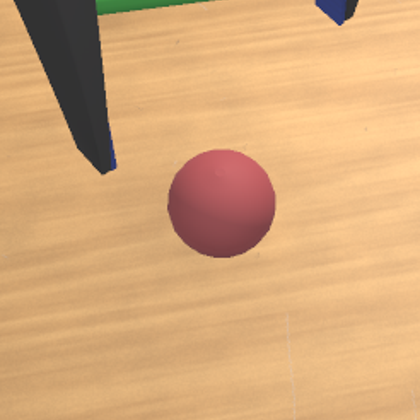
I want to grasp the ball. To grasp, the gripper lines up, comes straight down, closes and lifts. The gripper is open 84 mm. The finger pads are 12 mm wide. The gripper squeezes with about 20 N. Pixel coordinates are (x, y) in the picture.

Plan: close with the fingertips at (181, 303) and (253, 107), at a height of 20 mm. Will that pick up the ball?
Yes
